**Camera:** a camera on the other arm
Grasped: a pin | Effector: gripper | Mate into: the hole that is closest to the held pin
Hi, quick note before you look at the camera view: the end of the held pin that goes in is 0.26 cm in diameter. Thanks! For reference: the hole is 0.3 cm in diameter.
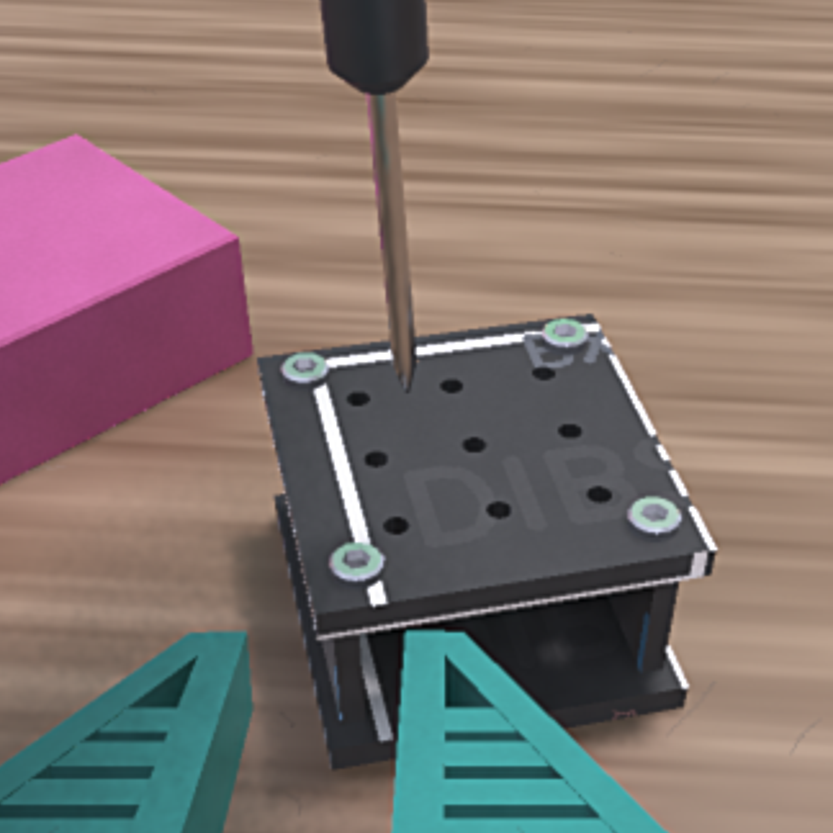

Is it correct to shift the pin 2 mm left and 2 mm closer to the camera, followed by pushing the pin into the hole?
No. Tilt the pin's back end 3° right, pivoting on its lower end. Then make that move, and slide it straight in.
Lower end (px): [407, 392]
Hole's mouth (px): [396, 525]
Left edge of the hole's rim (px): [383, 526]
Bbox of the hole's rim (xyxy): [383, 516, 409, 534]
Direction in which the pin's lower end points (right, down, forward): [0.05, 0.64, 0.77]
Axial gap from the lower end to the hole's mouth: 17 mm
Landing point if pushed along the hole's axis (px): [410, 515]
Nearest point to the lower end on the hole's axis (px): [391, 402]
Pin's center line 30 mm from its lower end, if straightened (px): [400, 110]
